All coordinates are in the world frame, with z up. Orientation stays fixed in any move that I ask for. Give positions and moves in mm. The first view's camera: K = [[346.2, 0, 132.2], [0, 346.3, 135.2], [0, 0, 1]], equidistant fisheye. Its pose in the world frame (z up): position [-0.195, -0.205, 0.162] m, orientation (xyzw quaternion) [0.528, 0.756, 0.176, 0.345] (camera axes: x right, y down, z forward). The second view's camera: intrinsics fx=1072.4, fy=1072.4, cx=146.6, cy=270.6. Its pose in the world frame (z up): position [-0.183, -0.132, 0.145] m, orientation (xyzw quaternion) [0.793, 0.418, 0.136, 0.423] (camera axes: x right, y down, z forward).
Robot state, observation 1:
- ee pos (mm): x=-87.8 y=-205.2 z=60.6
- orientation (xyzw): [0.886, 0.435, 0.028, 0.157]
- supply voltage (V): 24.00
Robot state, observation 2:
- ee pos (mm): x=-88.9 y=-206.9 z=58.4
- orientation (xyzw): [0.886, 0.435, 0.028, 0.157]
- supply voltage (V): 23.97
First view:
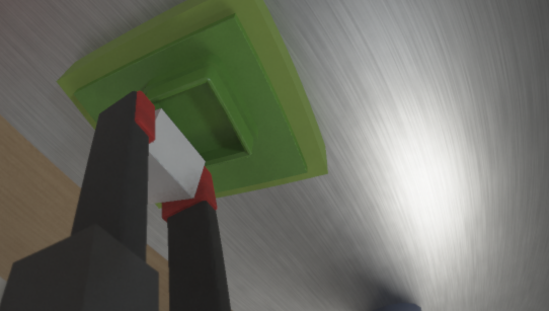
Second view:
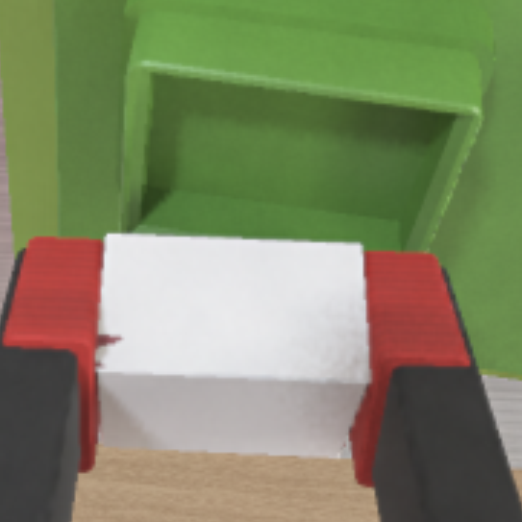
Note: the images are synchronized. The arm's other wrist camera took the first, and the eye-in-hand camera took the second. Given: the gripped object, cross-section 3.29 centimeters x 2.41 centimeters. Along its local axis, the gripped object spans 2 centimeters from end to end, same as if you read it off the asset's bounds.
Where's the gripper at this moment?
x=-88.9 y=-206.9 z=58.4
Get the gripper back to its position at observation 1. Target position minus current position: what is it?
x=1.1 y=1.7 z=2.2
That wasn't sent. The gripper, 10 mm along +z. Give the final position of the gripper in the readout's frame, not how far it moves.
x=-88.9 y=-206.9 z=68.4
